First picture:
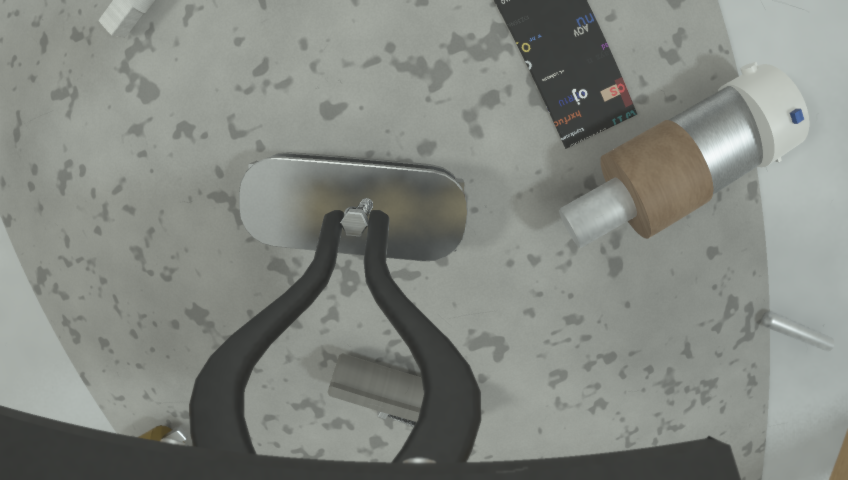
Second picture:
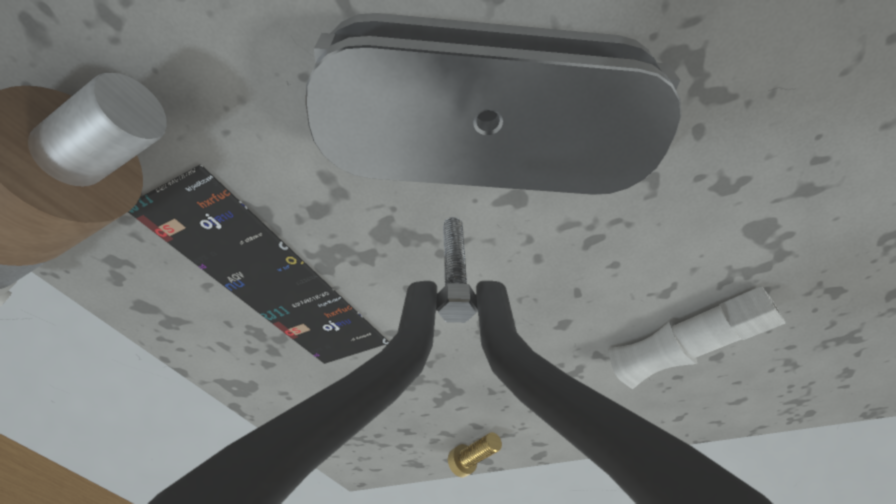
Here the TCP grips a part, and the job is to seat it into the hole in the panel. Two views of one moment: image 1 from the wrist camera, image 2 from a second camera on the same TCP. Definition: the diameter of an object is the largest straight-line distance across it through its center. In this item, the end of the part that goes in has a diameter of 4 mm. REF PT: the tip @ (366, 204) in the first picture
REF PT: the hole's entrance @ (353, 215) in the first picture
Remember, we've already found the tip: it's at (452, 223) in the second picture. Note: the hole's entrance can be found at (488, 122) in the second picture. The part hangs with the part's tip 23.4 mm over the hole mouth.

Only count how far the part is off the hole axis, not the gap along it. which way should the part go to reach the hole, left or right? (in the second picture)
right
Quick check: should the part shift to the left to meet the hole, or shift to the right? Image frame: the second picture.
It should shift to the right.
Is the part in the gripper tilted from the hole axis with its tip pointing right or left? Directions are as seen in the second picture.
Left
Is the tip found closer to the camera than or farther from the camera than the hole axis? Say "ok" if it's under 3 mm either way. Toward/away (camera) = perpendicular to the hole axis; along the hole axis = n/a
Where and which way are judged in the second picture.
Farther
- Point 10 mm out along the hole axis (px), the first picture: (348, 222)
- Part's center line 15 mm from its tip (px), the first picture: (358, 217)
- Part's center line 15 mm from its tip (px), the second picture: (455, 279)
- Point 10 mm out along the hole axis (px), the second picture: (490, 147)
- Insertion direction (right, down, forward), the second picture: [0.01, -0.71, 0.71]
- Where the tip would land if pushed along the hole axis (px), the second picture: (453, 157)
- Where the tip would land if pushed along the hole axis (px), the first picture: (374, 189)
